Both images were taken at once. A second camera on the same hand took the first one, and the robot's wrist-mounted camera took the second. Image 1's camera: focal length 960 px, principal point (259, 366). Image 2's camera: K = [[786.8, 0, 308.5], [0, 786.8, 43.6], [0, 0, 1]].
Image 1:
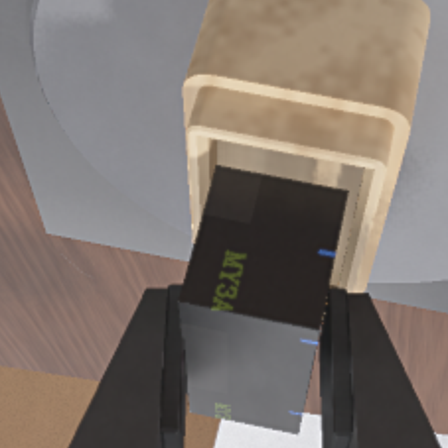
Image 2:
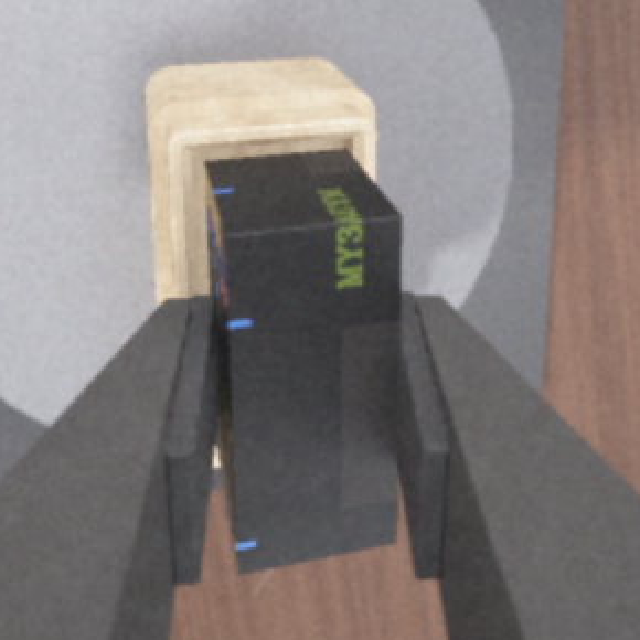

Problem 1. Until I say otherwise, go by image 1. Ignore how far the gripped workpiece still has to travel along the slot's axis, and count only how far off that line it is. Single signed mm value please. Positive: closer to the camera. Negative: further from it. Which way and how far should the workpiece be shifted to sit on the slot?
1

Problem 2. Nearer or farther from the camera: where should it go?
nearer

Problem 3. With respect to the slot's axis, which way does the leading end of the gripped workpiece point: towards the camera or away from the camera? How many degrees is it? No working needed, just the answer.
0°

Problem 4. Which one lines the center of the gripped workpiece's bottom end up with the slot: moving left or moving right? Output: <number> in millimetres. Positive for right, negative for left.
0
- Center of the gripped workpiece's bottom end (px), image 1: (275, 251)
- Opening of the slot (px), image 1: (277, 241)
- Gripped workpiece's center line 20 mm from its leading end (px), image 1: (246, 373)
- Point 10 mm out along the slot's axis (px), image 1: (263, 300)
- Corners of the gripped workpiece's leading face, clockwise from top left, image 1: (215, 164), (349, 190), (322, 320), (218, 299)
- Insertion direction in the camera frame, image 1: [0.21, -0.90, 0.39]
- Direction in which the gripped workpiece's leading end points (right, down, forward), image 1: [0.21, -0.90, 0.39]
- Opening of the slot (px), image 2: (278, 299)
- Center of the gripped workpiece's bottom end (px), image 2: (279, 297)
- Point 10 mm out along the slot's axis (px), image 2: (294, 344)
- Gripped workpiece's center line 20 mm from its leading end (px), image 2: (316, 397)
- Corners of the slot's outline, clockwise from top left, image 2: (191, 154), (356, 140), (355, 427), (204, 452)
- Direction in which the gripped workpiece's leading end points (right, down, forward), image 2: [-0.22, -0.20, 0.95]
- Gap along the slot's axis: 1 mm
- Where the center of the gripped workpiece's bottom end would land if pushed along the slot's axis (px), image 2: (278, 292)
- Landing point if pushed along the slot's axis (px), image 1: (277, 244)
